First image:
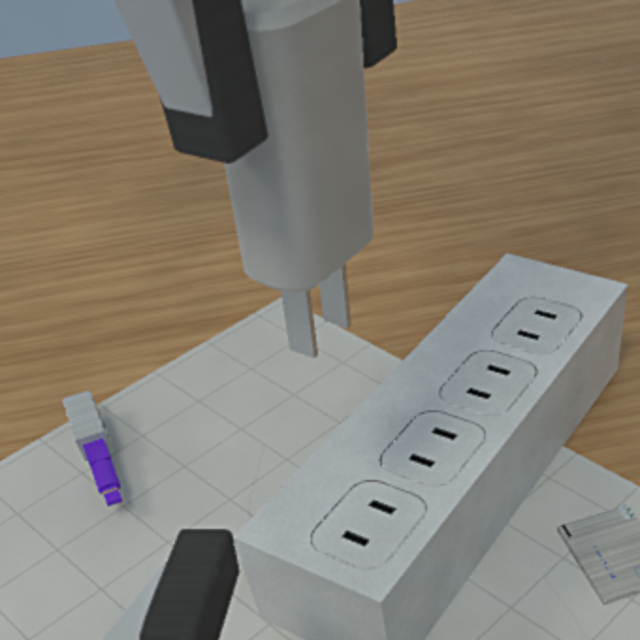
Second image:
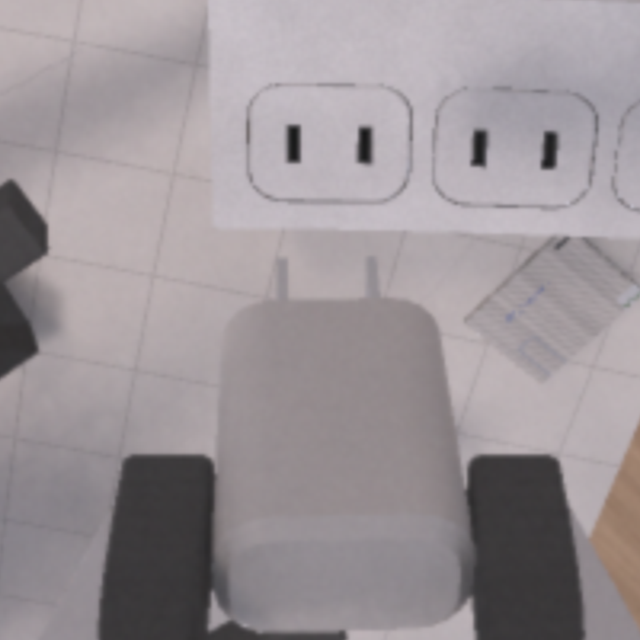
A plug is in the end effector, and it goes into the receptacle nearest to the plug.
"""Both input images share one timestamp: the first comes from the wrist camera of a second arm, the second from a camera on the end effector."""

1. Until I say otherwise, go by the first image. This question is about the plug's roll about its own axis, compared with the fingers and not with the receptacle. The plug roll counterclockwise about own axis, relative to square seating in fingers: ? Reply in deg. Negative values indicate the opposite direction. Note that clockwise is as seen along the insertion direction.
0
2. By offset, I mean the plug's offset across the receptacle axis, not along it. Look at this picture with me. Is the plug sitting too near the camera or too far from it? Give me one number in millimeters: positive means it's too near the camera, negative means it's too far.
-3 mm
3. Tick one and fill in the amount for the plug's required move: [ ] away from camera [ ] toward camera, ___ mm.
Toward camera, 3 mm
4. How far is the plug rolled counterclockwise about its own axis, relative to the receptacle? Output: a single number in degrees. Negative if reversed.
+1
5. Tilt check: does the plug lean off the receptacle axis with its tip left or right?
left
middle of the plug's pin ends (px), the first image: [321, 338]
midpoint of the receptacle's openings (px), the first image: [369, 522]
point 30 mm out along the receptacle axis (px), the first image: [354, 435]
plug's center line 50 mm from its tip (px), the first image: [291, 91]
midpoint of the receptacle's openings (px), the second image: [329, 144]
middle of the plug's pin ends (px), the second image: [326, 273]
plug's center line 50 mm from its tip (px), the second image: [339, 495]
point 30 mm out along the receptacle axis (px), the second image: [328, 220]
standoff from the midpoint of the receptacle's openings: 56 mm
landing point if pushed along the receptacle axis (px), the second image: [329, 120]
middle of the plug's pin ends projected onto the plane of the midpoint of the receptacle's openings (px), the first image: [354, 517]
